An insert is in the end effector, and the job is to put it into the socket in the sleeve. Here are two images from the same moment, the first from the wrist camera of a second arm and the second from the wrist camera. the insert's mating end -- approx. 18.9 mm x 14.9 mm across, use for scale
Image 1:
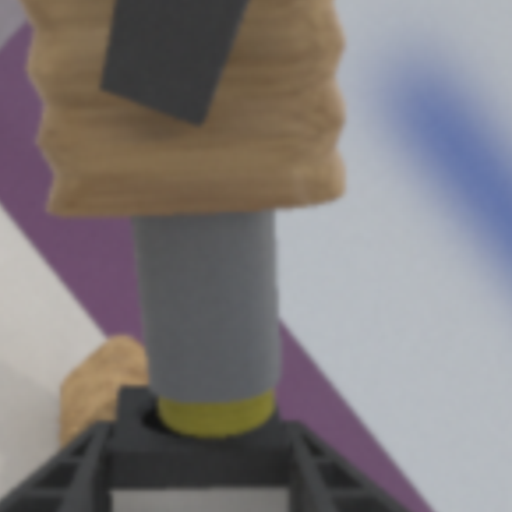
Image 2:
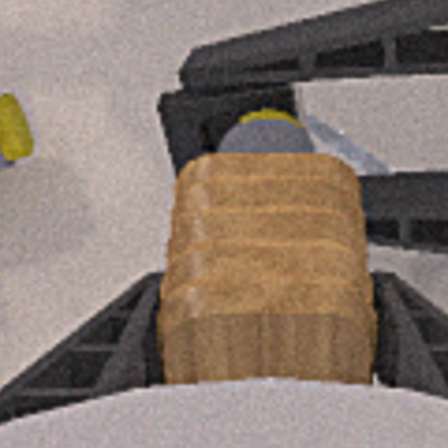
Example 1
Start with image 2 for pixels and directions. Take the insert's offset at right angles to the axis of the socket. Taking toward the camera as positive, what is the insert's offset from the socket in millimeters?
5 mm
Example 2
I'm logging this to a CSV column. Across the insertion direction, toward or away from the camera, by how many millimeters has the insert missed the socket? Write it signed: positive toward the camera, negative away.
5
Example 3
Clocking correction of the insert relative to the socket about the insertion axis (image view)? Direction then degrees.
CCW 10.2 deg
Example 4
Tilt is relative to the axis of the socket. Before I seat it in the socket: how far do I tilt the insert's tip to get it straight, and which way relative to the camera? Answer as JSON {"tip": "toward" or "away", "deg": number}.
{"tip": "away", "deg": 3.5}
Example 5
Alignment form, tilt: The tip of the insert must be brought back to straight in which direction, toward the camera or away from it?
The tip must be brought back 3.5° away from the camera.
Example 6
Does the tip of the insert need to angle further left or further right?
Further right
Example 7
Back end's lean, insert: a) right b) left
a
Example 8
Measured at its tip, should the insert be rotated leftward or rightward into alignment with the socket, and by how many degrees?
Rightward, 4.0°
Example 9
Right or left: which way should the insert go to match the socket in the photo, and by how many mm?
Left, 6 mm
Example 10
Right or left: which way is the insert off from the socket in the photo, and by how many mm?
Right, 6 mm
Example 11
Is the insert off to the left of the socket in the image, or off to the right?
It's off to the right.
